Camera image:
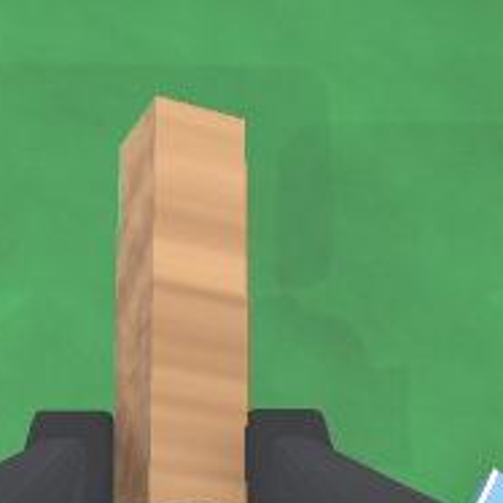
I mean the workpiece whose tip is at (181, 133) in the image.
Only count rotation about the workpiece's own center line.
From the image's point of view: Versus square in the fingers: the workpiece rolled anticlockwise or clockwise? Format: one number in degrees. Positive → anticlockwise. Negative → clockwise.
-23.8

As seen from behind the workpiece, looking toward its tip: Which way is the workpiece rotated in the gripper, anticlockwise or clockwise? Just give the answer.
Clockwise

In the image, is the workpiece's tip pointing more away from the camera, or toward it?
Away

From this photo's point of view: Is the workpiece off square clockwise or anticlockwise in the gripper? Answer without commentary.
Clockwise
